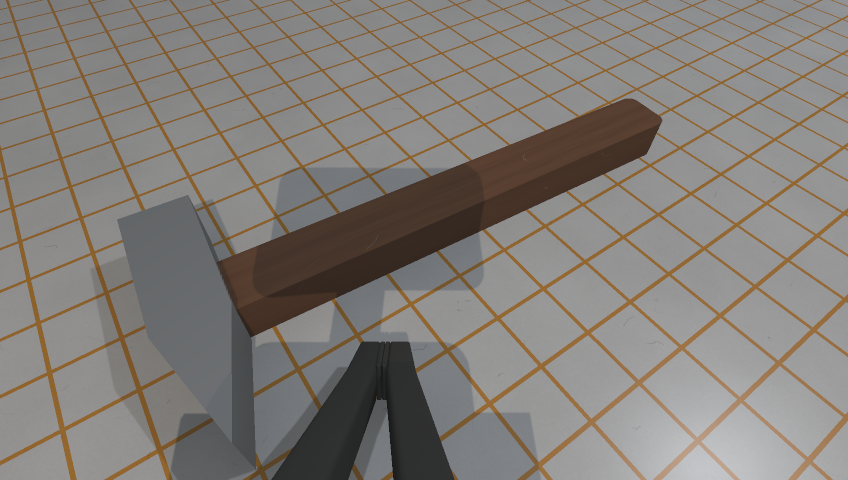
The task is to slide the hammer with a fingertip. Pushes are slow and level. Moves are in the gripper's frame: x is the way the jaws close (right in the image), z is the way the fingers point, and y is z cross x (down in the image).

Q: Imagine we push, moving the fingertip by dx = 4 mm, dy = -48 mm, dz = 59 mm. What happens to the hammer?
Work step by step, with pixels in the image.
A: The push goes from (385, 357) to (402, 192).
In the image, it goes mostly up.
The center of mass is at (232, 288). Projected to the push's height, it's at (235, 293).
The push's line passes right of the center of mass.
Pushing up, right of the center of mass, turns it counterclockwise.
Answer: It slides, and turns counterclockwise by about 25° (seen from above).
